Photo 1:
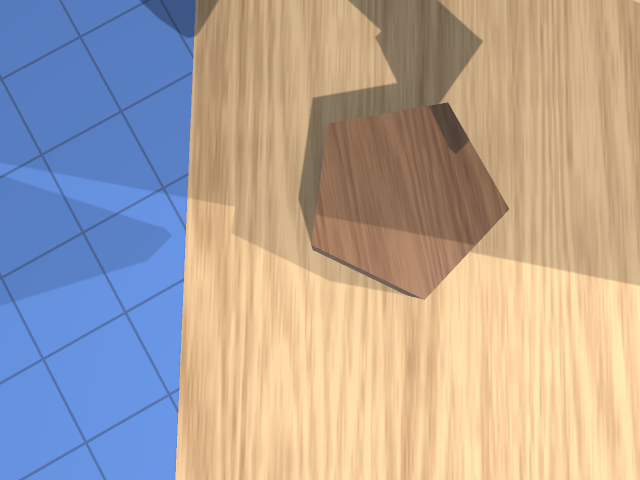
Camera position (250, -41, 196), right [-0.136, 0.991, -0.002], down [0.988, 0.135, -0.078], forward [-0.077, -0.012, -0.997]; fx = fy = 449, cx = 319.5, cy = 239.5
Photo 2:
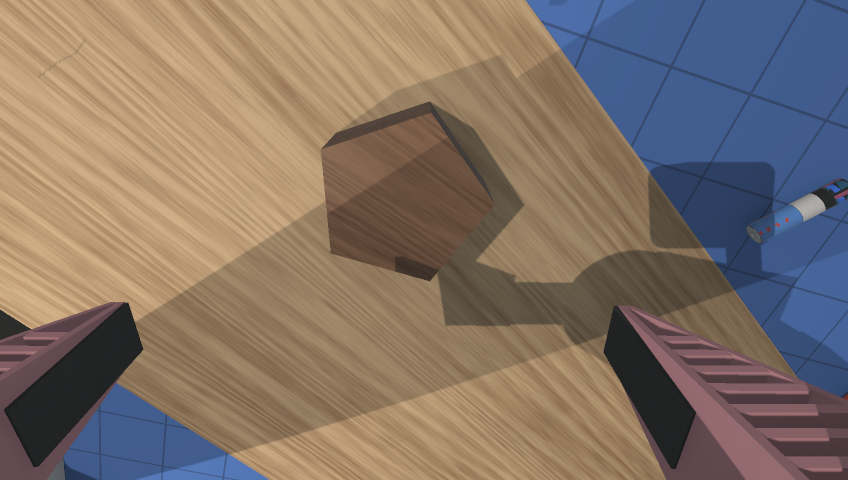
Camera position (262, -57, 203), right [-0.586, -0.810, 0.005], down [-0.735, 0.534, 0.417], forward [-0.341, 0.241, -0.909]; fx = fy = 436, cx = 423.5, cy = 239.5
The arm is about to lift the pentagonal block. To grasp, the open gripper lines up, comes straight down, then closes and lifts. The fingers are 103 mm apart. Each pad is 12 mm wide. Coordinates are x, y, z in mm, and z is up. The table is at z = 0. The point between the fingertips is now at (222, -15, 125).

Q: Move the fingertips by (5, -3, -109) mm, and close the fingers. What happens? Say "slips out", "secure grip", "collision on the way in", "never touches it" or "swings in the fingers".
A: secure grip

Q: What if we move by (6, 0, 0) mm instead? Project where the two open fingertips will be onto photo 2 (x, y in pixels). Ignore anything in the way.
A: (112, 306) and (594, 309)

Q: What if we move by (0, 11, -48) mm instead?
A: (203, 254) and (521, 256)
